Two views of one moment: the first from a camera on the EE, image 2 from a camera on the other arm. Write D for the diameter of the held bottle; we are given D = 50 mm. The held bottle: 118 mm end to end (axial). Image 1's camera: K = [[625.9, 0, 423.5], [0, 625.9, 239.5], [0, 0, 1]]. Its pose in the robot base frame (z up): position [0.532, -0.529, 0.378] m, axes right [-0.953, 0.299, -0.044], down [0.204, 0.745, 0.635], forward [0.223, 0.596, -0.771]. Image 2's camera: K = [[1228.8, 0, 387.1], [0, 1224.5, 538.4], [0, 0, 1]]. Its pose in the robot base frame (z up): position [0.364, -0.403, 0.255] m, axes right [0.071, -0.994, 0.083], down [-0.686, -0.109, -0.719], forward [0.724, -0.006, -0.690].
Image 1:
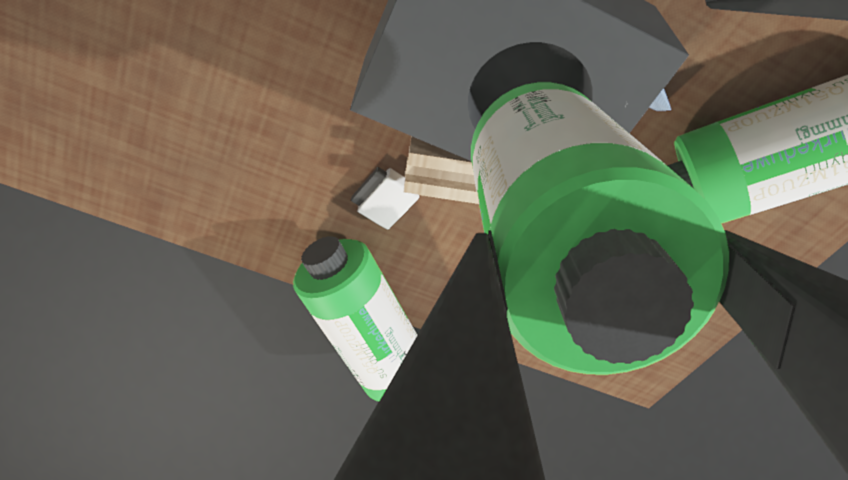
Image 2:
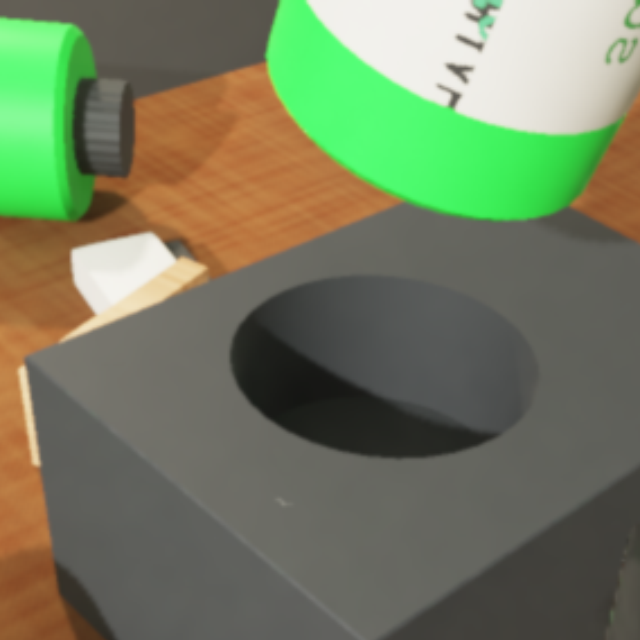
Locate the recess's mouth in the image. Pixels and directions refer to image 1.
(529, 102)
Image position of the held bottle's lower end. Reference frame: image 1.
(538, 150)
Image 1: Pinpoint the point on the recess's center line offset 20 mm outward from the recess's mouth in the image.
(533, 125)
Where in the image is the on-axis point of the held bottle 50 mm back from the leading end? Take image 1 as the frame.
(563, 195)
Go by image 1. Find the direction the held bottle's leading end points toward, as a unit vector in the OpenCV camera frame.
[0.02, -0.40, 0.92]
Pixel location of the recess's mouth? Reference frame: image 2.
(385, 358)
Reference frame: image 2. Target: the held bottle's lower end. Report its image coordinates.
(430, 114)
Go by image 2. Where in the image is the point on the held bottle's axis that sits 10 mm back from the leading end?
(455, 54)
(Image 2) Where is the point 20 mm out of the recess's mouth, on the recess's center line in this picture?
(396, 255)
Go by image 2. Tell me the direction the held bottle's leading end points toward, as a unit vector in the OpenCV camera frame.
[-0.33, 0.59, 0.74]
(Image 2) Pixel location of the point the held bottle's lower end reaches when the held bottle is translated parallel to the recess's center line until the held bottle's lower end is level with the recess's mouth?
(403, 360)
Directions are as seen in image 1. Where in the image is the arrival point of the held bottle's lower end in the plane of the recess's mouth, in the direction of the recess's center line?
(528, 95)
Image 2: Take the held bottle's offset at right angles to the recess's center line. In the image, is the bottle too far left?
No
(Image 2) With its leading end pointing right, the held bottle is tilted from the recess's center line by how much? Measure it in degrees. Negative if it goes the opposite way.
-15
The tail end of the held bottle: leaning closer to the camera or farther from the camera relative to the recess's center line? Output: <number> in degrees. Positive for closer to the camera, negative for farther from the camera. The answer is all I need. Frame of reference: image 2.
6
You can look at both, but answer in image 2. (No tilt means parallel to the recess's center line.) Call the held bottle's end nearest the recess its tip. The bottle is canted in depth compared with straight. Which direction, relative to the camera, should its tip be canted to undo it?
Toward the camera
